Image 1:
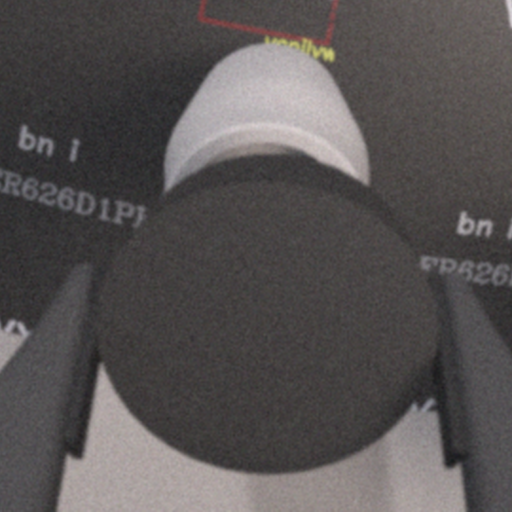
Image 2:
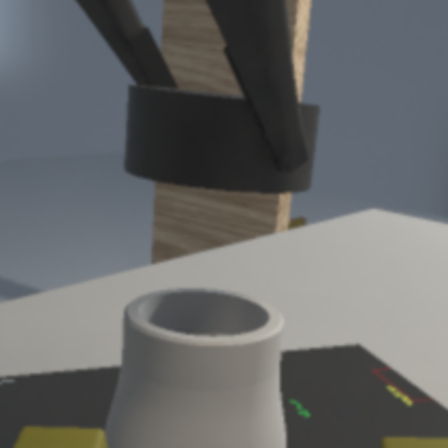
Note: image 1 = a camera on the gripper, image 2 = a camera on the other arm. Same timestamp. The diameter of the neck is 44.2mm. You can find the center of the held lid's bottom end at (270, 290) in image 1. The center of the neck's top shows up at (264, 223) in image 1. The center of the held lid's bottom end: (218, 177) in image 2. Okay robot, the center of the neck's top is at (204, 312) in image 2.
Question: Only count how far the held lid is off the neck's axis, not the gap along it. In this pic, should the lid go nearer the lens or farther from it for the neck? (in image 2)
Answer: Farther
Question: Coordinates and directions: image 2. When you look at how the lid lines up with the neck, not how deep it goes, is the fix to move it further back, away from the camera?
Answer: Yes
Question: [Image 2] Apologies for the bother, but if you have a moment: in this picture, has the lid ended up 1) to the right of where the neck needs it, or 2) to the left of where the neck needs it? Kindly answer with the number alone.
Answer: 1
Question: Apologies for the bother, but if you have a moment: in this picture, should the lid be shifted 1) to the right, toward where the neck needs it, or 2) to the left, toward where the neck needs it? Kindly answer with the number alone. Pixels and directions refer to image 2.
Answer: 2
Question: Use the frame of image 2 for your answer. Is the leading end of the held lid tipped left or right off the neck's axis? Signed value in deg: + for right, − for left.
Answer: -1
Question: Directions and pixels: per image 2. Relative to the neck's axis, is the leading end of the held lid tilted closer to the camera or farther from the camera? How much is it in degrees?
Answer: Closer, 2 degrees
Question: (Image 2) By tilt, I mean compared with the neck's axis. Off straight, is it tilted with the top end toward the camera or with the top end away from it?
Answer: Top away
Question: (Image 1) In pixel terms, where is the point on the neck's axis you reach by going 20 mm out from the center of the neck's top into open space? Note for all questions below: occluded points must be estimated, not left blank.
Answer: (262, 255)
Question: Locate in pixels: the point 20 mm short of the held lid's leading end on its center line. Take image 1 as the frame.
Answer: (266, 337)
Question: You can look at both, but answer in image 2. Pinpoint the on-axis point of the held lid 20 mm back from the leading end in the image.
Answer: (225, 99)
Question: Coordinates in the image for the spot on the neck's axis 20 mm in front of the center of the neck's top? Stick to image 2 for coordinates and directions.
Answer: (209, 242)
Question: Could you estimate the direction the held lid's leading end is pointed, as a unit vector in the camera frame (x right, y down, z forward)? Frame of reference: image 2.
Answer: [-0.11, 0.96, 0.25]
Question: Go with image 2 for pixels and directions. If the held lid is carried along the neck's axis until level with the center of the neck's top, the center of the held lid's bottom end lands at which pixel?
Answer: (208, 313)
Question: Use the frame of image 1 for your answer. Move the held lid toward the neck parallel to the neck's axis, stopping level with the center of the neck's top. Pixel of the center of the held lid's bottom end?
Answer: (272, 221)
